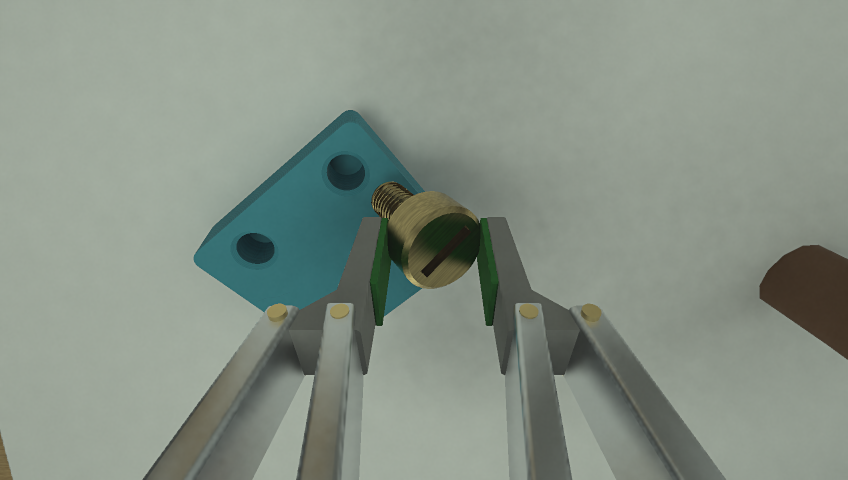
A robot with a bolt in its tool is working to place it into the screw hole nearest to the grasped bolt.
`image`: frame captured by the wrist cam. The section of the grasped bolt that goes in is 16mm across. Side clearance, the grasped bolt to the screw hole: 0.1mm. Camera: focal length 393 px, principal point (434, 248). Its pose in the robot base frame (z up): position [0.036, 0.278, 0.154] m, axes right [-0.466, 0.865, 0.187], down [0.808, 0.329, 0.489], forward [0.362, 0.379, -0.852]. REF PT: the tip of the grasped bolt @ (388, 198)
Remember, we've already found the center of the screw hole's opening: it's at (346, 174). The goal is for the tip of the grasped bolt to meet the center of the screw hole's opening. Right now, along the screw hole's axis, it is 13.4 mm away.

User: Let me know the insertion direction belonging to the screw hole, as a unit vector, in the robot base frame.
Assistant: [0.00, 0.00, -1.00]
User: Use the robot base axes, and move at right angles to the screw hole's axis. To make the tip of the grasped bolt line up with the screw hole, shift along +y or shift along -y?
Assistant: -y
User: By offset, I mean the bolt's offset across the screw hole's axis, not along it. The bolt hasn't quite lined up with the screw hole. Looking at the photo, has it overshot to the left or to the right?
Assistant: It has overshot to the right.
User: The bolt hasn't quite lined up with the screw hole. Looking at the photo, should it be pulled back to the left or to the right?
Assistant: It should be pulled back to the left.
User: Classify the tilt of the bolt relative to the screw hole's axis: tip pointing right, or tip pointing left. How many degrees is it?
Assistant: 18 degrees left
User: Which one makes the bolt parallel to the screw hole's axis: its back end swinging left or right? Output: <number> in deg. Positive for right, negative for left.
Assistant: -18
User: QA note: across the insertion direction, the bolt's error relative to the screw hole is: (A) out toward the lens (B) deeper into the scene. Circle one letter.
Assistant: B
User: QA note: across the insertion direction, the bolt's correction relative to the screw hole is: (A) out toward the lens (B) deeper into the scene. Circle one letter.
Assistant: A
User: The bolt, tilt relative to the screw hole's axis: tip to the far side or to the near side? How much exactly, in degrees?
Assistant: 1 degree to the near side
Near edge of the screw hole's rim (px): (343, 155)
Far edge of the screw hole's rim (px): (348, 192)
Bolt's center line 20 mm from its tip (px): (409, 217)
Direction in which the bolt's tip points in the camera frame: [-0.48, -0.45, 0.75]
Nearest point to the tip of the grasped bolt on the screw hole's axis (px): (345, 185)
